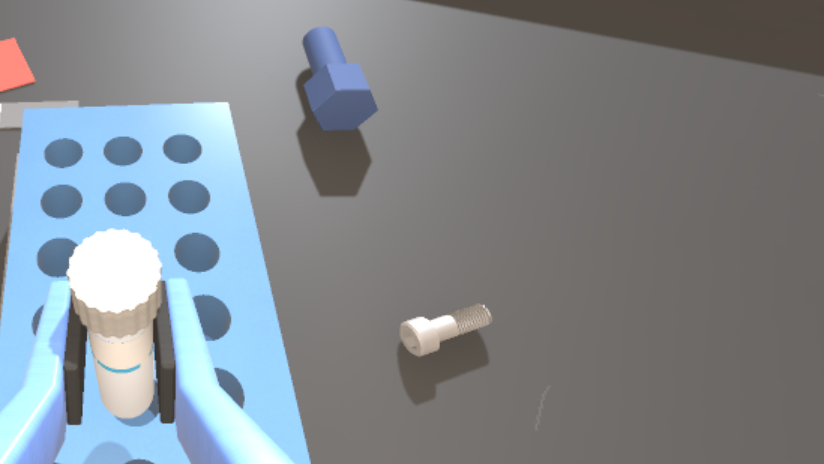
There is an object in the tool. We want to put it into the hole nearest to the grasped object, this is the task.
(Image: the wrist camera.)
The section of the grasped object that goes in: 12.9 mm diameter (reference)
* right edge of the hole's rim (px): (162, 398)
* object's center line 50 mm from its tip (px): (116, 288)
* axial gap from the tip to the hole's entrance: 9 mm

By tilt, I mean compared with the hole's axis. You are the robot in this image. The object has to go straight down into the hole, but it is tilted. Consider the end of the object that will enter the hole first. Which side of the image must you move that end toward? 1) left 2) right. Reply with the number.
1

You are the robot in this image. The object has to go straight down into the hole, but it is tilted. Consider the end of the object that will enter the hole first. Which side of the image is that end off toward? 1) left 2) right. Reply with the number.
2
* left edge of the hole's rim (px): (108, 397)

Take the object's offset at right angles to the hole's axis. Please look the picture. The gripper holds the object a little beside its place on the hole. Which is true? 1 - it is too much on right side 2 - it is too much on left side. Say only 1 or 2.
2

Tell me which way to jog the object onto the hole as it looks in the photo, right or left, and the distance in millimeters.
Right, 2 millimeters

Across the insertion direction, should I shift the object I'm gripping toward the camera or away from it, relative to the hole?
I should shift it away from the camera.

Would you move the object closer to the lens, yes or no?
No
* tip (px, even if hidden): (126, 391)
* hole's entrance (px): (135, 397)
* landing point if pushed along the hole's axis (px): (127, 404)
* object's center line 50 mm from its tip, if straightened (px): (125, 289)

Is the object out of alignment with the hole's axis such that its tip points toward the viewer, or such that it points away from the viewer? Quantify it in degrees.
0 degrees
